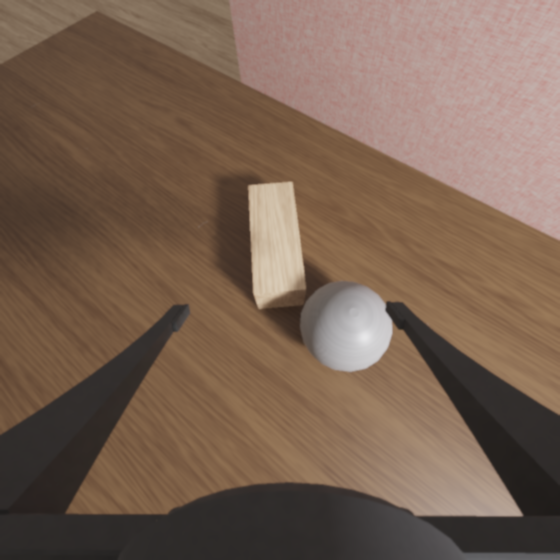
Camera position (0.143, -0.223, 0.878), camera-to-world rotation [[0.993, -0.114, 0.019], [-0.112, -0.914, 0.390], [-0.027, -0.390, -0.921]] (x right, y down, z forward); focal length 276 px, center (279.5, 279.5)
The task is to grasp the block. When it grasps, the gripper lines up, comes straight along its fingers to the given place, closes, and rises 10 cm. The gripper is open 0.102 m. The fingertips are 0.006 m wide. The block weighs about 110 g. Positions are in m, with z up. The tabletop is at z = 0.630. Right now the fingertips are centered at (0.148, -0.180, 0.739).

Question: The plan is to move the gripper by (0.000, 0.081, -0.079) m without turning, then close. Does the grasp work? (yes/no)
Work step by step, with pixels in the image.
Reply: Open fingertips: (219, 248) and (333, 247)
Their height above the table: 0.030 m
Way in: clear.
The fingers overlap it by 0.018 m from their tips.
Width at the pads: 0.042 m
Once gripped, the pads press on it about 5° from head-on.
Weight: about 110 g
Center of mass: (275, 244)
The pads can hold that.
Answer: yes
